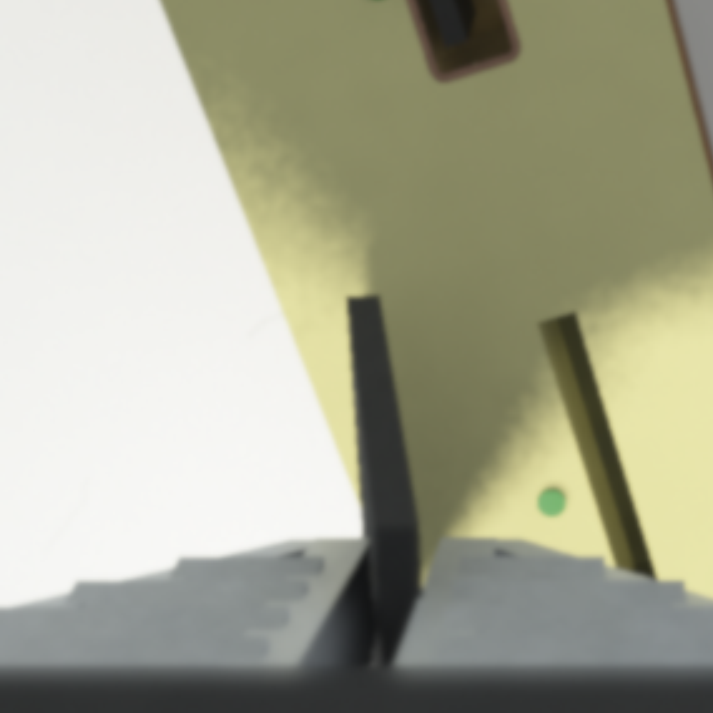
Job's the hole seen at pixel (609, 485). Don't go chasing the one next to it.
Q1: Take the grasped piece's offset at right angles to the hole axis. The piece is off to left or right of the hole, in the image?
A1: Left
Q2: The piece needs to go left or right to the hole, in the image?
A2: Right
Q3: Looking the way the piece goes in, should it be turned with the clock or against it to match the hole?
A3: Against it
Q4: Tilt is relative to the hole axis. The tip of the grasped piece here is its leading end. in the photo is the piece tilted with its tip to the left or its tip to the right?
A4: left
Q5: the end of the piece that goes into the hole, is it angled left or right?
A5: left
